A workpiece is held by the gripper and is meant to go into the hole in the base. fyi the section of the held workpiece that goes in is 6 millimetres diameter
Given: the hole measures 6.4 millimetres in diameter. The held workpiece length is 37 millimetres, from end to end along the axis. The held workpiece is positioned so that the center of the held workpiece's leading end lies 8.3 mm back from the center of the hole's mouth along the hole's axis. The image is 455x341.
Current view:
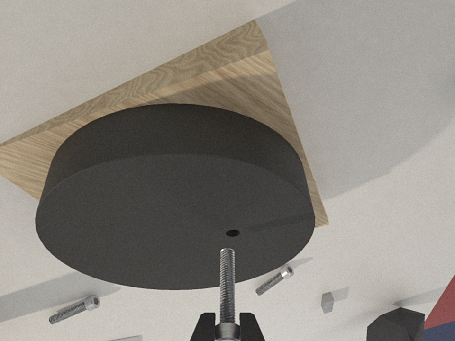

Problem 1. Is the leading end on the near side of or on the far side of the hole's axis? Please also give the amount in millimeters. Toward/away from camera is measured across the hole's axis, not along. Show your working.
Leading end at x=227, y=251, hole at x=233, y=233
Gap along the axis ≈ 8.3 mm
Pushed straight in, it lands at x=226, y=233
Its miss has a component of 0.0 px to the far side
Scale that way ≈ 1.11 px/mm
Offset = 0.0 / 1.11 = 0.0 mm
So: 0.0 mm
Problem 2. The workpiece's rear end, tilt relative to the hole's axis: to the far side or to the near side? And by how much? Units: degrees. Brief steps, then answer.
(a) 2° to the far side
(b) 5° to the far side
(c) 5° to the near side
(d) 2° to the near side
Leading end at x=227, y=251
30 mm back along its center line: x=227, y=323
If it were straight, that would be at x=232, y=325
The difference has a component of 2.1 px to the near side
At about 0.8 px/mm, that's 2.1 / 0.8 = 2.6 mm
Its rear end leans asin(2.6 / 30) = 5° that way, so its leading end points to the far side
So: c
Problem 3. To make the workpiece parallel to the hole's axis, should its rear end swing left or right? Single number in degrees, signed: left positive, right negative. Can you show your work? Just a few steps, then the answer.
Leading end at x=227, y=251
30 mm back along its center line: x=227, y=323
If it were straight, that would be at x=232, y=325
The difference has a component of 4.5 px left
At about 2.71 px/mm, that's 4.5 / 2.71 = 1.7 mm
Its rear end leans asin(1.7 / 30) = 3° that way, so its leading end points right
So: -3
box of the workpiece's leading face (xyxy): [220, 247, 234, 254]
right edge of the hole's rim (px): x=240, y=232
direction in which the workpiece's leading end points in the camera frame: [0.00, -0.73, 0.68]
